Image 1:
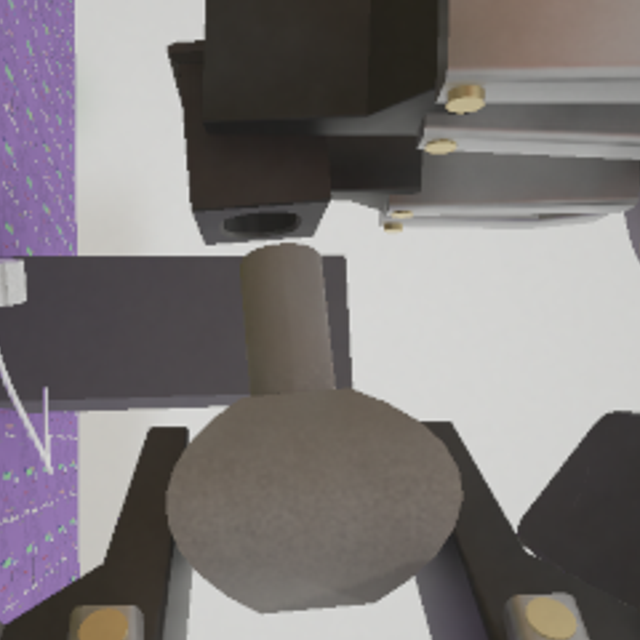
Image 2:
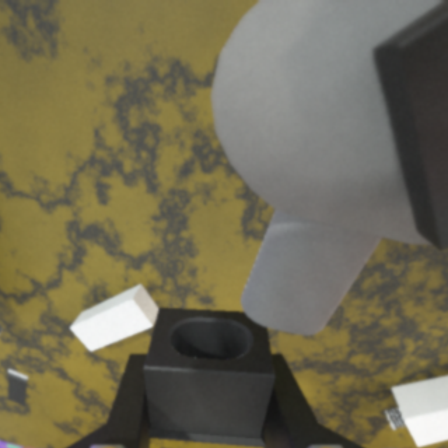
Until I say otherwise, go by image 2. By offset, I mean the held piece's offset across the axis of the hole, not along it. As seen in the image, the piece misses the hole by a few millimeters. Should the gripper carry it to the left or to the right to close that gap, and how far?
To the left, 14.7 mm
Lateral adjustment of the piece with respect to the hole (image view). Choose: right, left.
Left
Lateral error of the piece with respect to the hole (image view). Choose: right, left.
Right
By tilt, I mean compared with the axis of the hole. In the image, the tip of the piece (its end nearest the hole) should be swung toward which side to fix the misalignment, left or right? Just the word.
right
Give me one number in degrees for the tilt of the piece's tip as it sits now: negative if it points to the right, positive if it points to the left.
+12°
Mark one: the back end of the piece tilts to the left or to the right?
right
